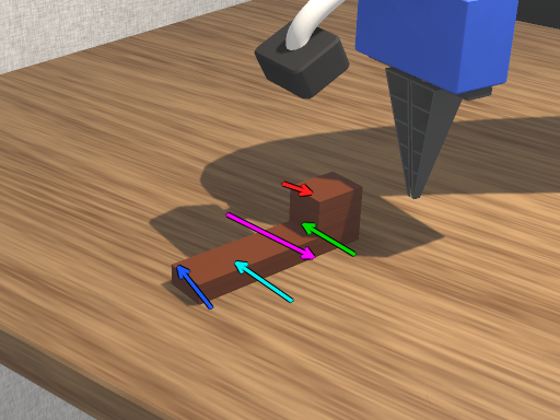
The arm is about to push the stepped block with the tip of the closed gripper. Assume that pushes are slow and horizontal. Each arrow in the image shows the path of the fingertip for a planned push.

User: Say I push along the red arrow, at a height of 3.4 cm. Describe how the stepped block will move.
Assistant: It slides, and turns clockwise by about 10° (seen from above).

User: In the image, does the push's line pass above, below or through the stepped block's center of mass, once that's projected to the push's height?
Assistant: Above it

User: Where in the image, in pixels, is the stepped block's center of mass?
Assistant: (290, 234)

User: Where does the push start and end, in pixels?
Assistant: From (283, 183) to (310, 192)
